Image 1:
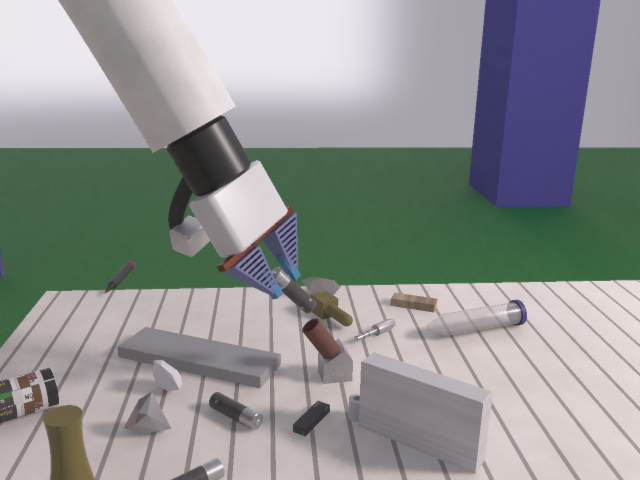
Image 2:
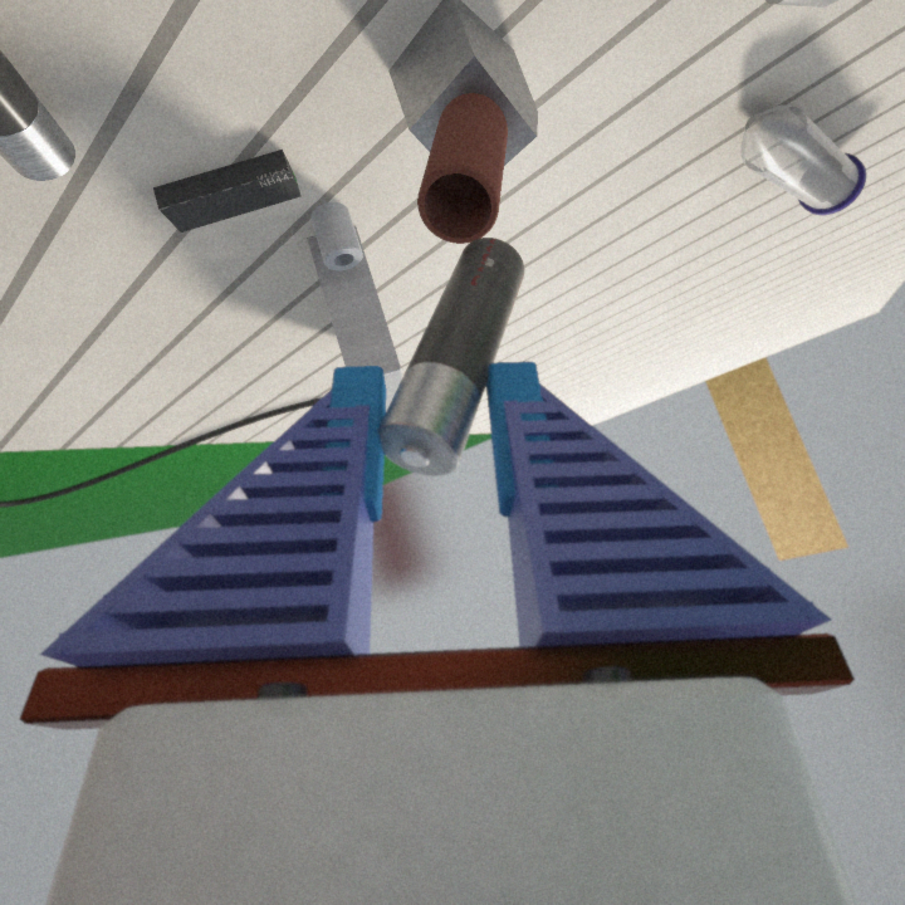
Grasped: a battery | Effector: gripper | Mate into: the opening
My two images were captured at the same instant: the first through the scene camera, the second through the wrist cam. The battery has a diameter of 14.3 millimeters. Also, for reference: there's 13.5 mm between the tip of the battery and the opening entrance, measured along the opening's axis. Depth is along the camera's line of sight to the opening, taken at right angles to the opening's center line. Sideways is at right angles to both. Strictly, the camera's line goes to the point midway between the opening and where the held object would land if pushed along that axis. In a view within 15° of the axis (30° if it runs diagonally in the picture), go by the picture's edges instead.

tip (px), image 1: (310, 307)
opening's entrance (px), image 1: (310, 325)
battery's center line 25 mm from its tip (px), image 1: (292, 290)
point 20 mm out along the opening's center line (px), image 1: (297, 309)
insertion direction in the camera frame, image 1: [0.54, 0.75, 0.38]
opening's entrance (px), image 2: (457, 207)
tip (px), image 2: (492, 267)
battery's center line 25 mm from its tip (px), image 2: (459, 346)
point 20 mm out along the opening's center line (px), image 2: (446, 263)
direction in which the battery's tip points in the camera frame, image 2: [0.29, -0.80, 0.53]
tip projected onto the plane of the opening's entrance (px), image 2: (496, 230)
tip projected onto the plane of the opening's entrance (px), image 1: (318, 317)
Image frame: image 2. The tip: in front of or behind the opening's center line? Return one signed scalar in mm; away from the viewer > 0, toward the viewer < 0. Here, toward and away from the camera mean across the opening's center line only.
3.8
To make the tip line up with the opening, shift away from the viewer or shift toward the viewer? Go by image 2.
toward
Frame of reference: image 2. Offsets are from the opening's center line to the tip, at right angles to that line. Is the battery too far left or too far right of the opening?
right
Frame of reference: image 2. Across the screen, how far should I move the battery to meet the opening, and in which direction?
9.5 mm to the left
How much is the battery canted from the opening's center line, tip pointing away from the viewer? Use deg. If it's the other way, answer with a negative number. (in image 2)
-1
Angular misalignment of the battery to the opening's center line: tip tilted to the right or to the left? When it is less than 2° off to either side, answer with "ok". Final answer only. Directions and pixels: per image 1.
right
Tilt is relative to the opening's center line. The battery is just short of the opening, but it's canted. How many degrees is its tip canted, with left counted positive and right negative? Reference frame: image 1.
-8°
